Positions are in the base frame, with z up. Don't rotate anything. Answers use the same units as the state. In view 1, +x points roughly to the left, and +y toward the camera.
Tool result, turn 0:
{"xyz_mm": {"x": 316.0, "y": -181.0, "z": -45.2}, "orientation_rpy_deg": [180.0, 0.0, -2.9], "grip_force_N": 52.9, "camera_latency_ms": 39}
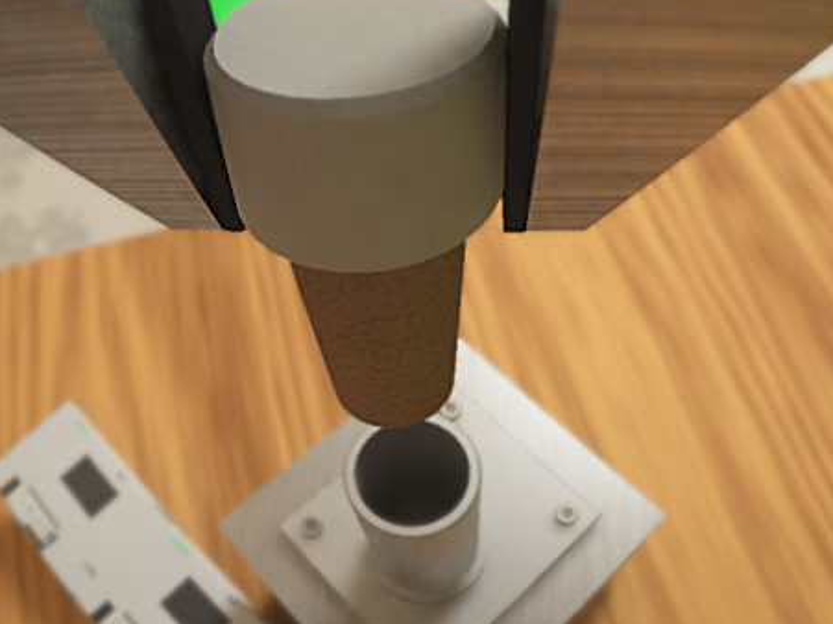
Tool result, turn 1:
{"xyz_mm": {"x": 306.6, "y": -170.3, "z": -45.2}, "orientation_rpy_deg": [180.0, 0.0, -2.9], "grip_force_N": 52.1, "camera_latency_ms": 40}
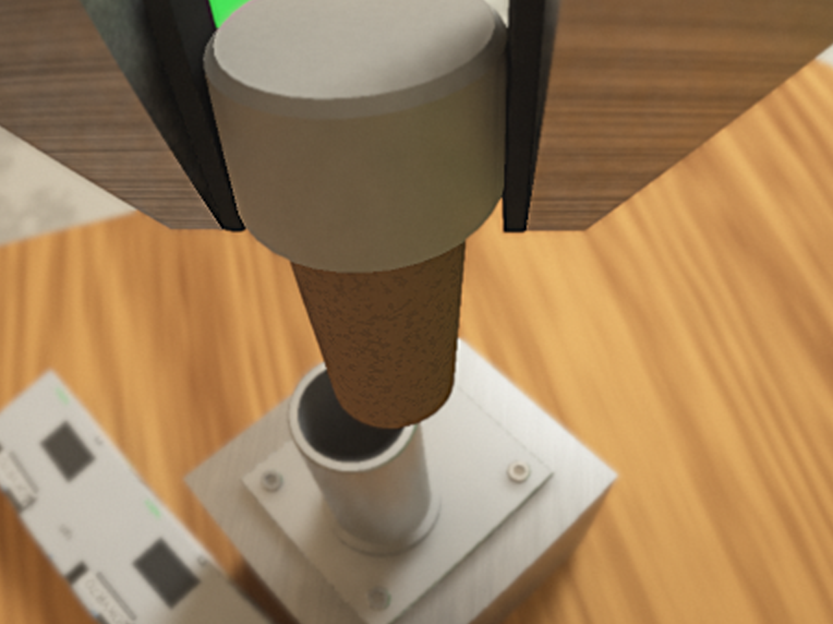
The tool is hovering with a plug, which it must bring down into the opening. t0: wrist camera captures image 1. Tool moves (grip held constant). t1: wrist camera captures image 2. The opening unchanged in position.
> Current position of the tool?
{"x": 306.6, "y": -170.3, "z": -45.2}

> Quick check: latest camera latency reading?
40 ms

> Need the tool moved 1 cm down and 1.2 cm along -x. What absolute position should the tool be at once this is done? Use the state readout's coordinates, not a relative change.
{"x": 294.6, "y": -170.3, "z": -55.2}
